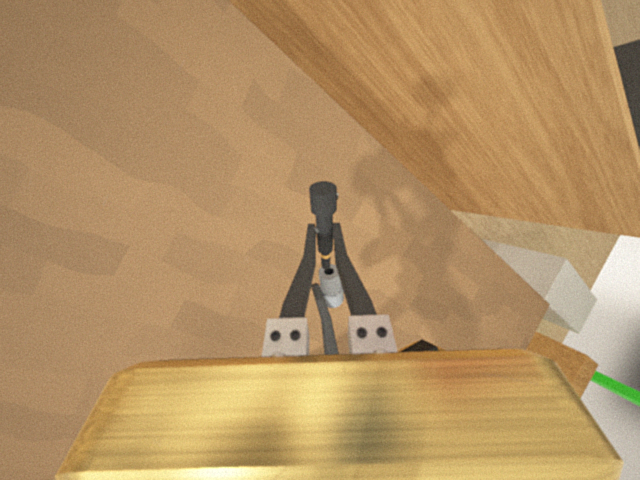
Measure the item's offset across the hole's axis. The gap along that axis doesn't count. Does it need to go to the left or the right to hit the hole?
right
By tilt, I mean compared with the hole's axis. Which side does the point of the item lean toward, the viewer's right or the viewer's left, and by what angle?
The viewer's left, 3°
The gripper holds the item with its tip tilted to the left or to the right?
The tip is tilted to the left.
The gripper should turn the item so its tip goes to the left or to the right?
So the tip goes to the right.
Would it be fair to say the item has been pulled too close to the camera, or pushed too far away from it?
pulled
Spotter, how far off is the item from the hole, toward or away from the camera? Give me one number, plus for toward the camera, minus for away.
+2.2 mm
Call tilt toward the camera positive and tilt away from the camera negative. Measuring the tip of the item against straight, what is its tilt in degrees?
-2°
